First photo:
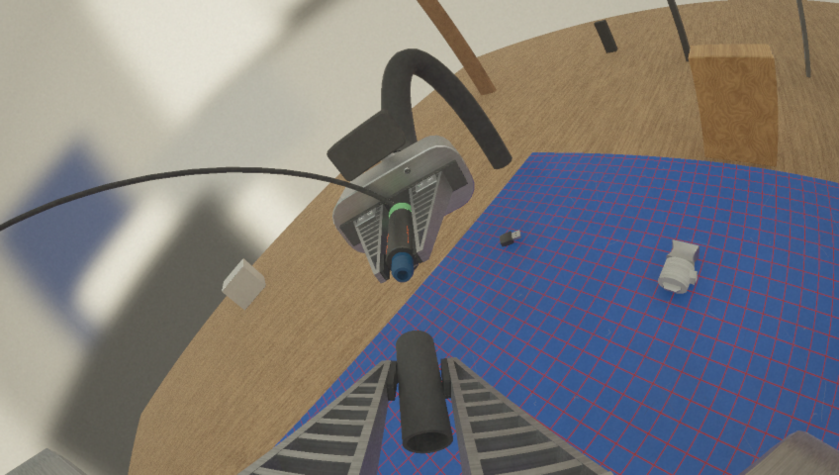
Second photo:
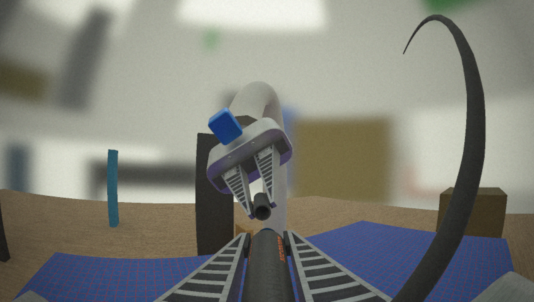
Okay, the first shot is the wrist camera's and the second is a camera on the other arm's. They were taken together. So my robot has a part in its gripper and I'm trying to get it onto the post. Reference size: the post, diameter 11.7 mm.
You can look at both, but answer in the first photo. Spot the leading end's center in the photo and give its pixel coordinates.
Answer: (414,344)

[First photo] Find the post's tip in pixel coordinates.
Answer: (402,275)

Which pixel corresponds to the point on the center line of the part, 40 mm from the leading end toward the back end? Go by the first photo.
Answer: (426,433)

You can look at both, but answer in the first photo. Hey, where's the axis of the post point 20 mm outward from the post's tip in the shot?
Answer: (402,299)

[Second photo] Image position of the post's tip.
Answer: (267,234)

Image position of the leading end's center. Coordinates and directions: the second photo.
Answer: (262,212)

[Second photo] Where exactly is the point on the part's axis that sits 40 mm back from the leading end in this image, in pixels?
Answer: (260,199)

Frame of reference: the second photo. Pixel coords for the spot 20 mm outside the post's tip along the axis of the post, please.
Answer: (266,222)

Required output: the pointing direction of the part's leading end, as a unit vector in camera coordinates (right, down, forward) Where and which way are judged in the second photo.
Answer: [0.07, 0.04, -1.00]

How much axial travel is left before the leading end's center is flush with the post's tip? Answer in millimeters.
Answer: 48.5 mm

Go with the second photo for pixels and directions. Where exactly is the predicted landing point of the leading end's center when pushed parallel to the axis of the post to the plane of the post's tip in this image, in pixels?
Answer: (261,238)

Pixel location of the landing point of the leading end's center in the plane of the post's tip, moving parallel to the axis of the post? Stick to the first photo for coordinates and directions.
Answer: (410,275)

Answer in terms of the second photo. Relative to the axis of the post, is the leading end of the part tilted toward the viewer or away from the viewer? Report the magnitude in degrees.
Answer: Away, 1°

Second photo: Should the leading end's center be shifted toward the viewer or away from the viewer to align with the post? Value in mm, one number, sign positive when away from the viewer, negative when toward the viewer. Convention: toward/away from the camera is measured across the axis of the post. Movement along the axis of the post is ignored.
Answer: -2.4

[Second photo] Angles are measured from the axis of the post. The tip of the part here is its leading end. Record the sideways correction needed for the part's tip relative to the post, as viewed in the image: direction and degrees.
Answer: Left, 3°

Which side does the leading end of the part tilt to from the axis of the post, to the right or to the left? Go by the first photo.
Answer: Left

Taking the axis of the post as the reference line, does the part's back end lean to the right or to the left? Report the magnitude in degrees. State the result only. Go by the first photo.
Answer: Right, 3°
